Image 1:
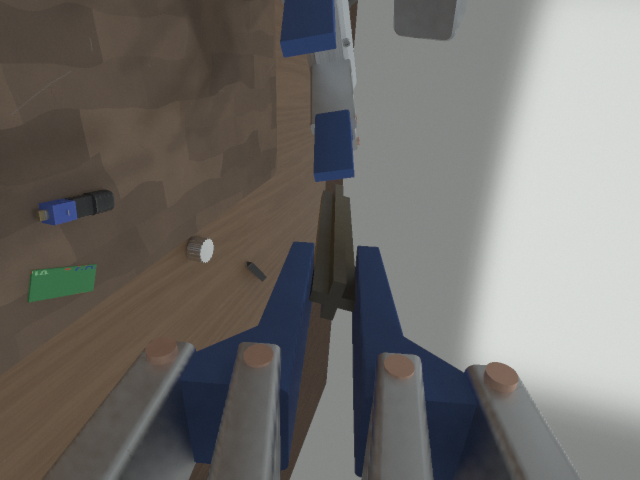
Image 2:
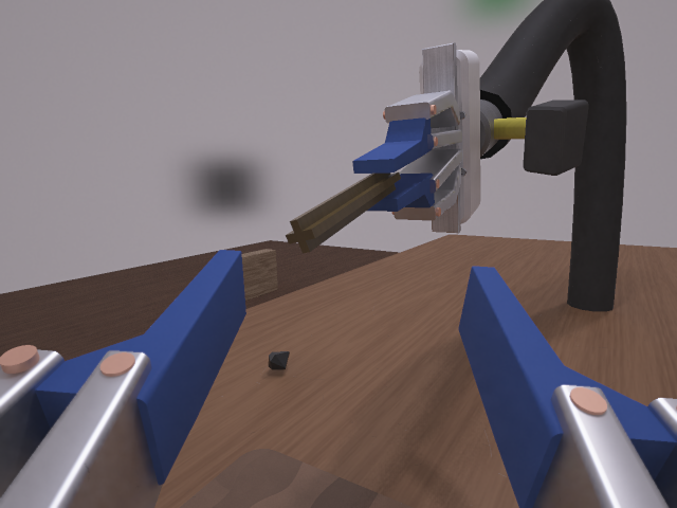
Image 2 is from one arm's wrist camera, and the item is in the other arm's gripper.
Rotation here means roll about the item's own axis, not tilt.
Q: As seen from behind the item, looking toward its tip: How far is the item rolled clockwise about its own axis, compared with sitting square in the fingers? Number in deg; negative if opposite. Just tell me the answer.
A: 14
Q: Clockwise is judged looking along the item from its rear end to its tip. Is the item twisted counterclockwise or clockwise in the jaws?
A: Clockwise
